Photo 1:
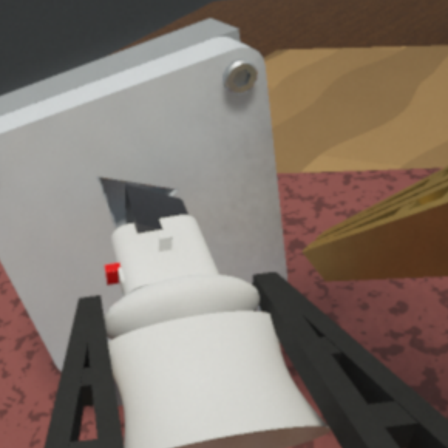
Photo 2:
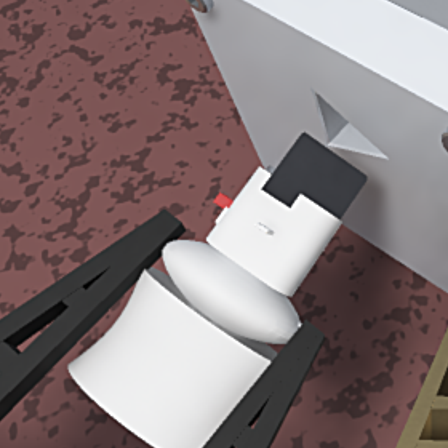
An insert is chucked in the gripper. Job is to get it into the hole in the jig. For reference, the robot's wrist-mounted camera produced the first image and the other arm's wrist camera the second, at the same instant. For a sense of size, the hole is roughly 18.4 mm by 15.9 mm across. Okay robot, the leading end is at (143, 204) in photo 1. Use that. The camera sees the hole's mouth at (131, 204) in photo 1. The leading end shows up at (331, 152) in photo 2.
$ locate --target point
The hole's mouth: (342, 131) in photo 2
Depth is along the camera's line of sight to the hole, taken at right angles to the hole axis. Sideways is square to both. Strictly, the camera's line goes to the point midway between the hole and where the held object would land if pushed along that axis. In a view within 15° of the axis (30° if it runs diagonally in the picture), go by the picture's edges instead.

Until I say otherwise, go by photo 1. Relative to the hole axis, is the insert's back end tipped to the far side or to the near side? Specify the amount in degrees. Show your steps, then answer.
Leading end at (143, 204)
50 mm back along its center line: (219, 431)
If it were straight, that would be at (211, 381)
The difference has a component of 64.0 px to the far side
At about 4.43 px/mm, that's 64.0 / 4.43 = 14.4 mm
Its back end leans asin(14.4 / 50) = 17° that way, so its leading end points to the near side
Answer: Far side, 17°
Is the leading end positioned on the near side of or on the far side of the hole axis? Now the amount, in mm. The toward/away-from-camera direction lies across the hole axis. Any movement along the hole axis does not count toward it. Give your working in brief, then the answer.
Photo 1: leading end at (143, 204), hole at (131, 204)
Photo 2: leading end at (331, 152), hole at (342, 131)
Let g be the gap along the axis, d the offset away from photo 1's camera, and s the offset to the right in photo 1
s ≈ 2.7 mm
In photo 1 it looks 0.8 mm out along the axis: 0.49 g + 0.87 d - 0.02 s = 0.8
In photo 2 it looks 4.2 mm out along the axis: 0.93 g + 0.31 d - 0.18 s = 4.2
Solving: g = 5.8 mm, d = -2.3 mm
Answer: Near side, 2.3 mm
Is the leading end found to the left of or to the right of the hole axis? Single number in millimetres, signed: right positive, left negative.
2.7
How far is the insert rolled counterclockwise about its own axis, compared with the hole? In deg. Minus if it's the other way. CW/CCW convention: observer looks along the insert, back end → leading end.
-11
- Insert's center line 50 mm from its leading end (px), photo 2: (153, 403)
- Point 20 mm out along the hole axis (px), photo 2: (269, 209)
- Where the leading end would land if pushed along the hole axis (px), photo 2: (350, 130)
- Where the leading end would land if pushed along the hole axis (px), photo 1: (139, 192)
